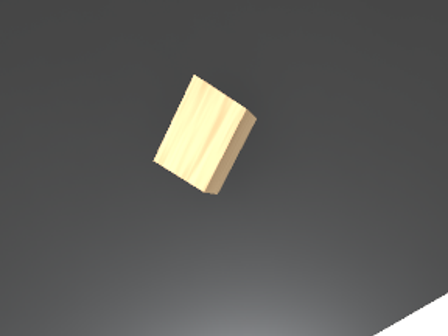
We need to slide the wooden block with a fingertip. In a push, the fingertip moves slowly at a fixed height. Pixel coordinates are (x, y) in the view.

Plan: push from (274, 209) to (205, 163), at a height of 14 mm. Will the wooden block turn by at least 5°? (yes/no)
yes
